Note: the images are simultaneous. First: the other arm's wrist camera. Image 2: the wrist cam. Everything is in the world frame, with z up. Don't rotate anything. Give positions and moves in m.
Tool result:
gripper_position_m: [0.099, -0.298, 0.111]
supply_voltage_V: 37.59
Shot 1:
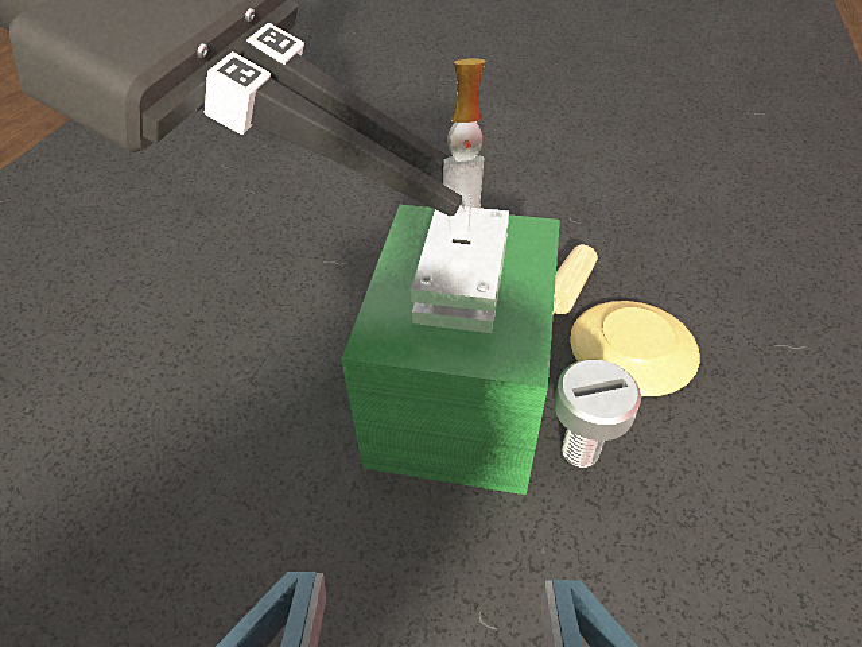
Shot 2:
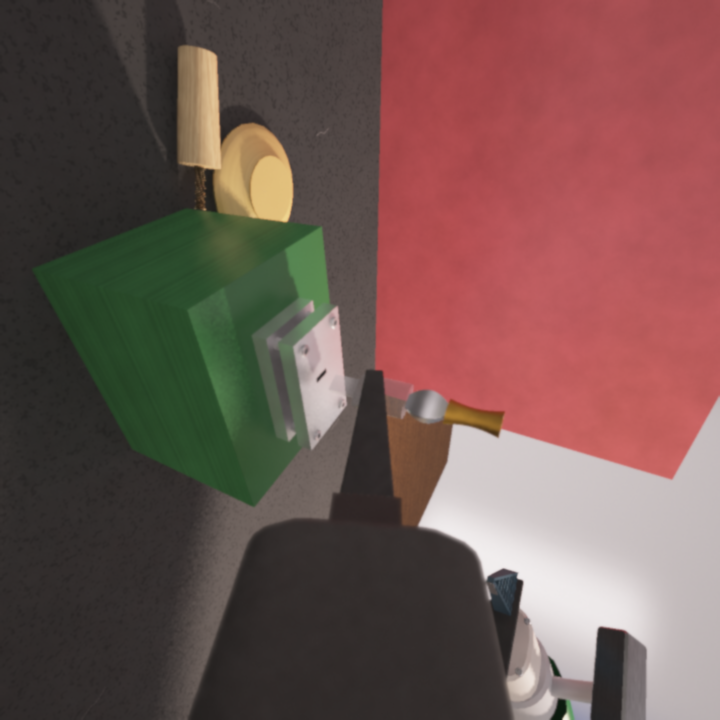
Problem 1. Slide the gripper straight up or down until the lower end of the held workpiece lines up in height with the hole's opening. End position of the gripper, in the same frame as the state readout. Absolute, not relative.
[0.099, -0.298, 0.105]

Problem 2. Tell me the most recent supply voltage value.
37.59 V
